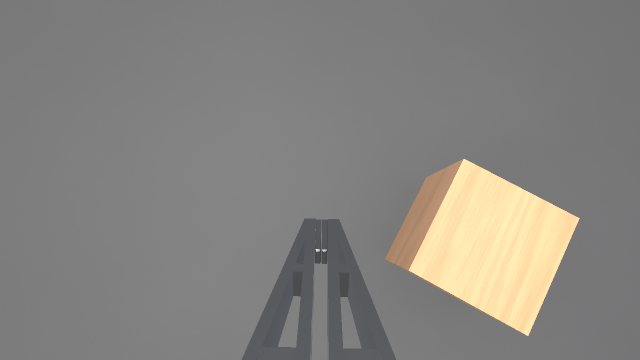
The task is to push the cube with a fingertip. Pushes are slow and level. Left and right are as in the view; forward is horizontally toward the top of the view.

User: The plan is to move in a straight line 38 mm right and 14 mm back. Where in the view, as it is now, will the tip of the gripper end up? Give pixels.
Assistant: (435, 268)

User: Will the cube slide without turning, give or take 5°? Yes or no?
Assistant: No

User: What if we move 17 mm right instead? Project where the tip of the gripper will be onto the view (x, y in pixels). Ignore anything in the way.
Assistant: (370, 225)
